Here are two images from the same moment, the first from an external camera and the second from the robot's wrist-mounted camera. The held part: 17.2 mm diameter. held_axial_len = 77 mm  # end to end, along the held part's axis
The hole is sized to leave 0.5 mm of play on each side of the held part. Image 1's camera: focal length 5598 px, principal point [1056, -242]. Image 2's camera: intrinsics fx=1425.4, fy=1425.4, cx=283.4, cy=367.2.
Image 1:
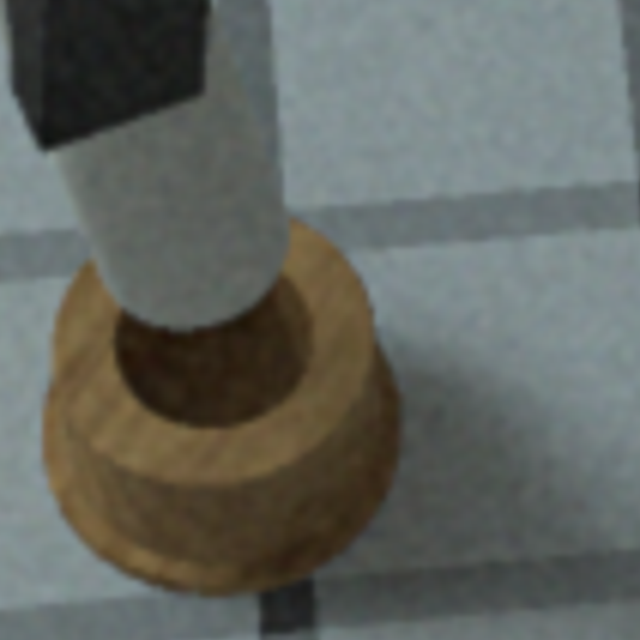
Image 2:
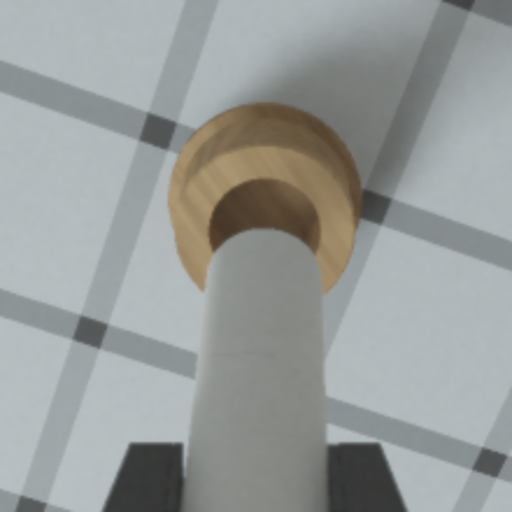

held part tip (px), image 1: [193, 240]
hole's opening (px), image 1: [214, 340]
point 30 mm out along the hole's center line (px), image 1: [198, 175]
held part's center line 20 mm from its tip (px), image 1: [152, 134]
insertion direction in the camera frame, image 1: [-0.08, 0.56, 0.82]
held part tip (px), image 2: [264, 280]
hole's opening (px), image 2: [264, 232]
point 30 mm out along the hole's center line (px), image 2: [264, 300]
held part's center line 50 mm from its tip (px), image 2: [256, 477]
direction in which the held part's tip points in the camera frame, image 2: [0.01, -0.53, 0.85]
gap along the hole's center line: 19 mm
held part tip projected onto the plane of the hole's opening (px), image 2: [264, 238]
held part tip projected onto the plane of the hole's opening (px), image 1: [203, 343]

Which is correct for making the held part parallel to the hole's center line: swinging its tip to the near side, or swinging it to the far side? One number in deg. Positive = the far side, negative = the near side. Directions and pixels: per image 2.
7

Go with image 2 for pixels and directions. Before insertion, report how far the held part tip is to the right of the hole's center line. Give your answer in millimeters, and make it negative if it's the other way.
0

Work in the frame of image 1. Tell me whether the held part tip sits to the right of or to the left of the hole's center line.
left

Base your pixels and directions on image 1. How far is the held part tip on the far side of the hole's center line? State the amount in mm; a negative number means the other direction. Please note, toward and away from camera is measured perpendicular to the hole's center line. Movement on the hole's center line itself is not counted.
0
